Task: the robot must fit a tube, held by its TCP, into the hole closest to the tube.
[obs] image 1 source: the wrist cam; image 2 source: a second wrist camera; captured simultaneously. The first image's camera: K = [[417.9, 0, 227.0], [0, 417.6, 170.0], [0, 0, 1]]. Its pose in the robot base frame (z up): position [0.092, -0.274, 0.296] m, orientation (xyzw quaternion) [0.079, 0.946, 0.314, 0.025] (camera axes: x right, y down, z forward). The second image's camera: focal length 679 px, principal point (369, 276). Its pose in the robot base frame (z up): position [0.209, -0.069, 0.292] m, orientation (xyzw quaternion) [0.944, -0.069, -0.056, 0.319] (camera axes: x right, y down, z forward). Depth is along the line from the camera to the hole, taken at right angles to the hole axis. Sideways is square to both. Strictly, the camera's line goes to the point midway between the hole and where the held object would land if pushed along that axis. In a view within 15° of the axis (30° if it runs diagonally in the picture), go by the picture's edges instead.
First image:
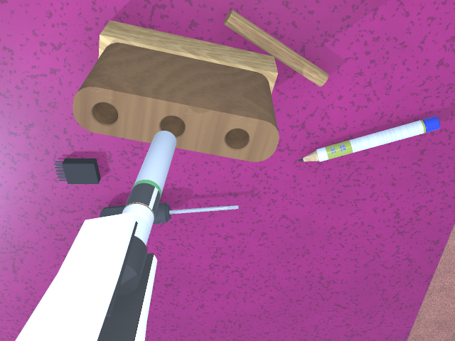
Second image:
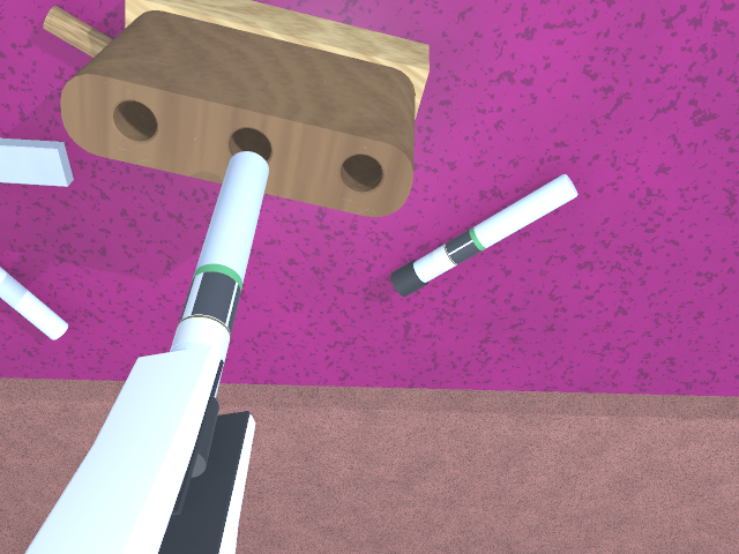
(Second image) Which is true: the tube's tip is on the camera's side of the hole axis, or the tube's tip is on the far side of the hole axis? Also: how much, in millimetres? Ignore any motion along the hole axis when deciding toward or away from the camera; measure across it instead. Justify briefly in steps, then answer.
The second image: leading end at (249, 166), hole at (249, 148)
The first image: leading end at (165, 140), hole at (172, 127)
Let g be the gap along the axis, d the offset away from the second image's camera, and s the offset to the right in the second image
s ≈ 2.1 mm
In the second image it looks 4.9 mm out along the axis: 0.5 g + 0.87 d - 0.01 s = 4.9
In the first image it looks 7.7 mm out along the axis: 0.52 g - 0.83 d - 0.18 s = 7.7
Solving: g = 12.8 mm, d = -1.7 mm
Answer: camera's side, 1.7 mm
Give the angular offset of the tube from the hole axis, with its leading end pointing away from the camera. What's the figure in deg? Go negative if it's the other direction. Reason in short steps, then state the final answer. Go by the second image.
If it were straight, the tube would be seen about 31° from end-on
It's seen about 37° from end-on
Its back end leans 37 - 31 = 6° away from the camera, so its leading end points towards the camera
Answer: -6
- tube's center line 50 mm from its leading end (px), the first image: (147, 191)
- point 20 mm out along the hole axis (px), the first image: (168, 147)
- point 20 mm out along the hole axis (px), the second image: (236, 179)
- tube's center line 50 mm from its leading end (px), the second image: (218, 280)
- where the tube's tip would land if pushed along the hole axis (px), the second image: (257, 147)
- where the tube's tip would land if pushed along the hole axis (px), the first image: (167, 128)
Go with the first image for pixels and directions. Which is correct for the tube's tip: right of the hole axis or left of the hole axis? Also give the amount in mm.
left, 2.4 mm
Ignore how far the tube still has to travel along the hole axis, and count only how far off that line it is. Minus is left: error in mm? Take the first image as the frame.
-2.4 mm
